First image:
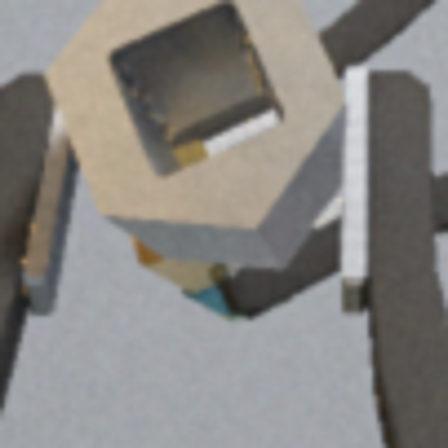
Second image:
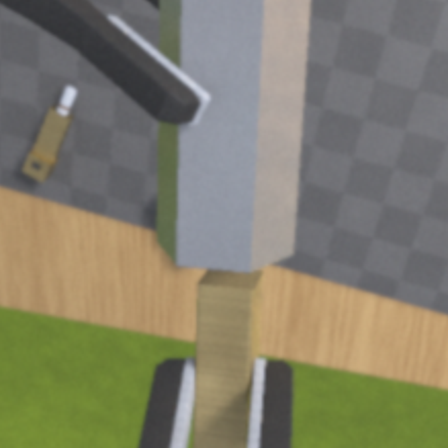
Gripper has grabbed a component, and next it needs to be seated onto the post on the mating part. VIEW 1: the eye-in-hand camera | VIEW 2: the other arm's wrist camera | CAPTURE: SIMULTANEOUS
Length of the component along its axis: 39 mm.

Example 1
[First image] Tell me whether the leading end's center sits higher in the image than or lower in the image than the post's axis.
higher
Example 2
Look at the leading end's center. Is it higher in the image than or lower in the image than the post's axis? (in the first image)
higher
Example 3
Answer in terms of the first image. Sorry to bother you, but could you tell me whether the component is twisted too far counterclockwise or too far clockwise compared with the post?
Counterclockwise
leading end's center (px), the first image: x=237, y=161
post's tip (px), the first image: x=172, y=203
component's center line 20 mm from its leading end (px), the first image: x=218, y=128
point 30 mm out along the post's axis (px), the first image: x=128, y=160
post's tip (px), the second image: x=231, y=276
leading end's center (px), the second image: x=224, y=249
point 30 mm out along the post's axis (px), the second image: x=239, y=97
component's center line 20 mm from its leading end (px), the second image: x=229, y=121
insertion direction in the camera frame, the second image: [-0.07, 0.96, 0.28]
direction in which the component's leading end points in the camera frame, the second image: [-0.07, 0.96, 0.28]
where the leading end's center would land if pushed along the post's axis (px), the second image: x=222, y=293
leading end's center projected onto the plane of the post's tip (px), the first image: x=243, y=171
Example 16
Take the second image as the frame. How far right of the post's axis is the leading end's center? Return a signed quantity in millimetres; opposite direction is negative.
-1
